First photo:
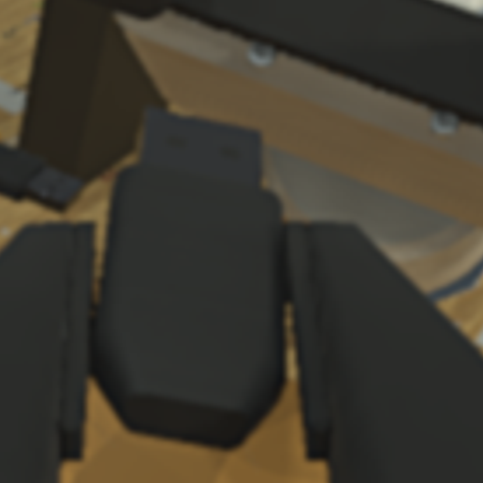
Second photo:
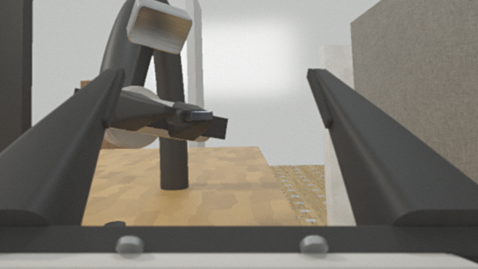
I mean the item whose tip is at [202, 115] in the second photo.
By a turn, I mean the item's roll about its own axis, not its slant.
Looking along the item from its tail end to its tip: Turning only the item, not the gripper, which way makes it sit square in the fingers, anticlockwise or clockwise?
Anticlockwise
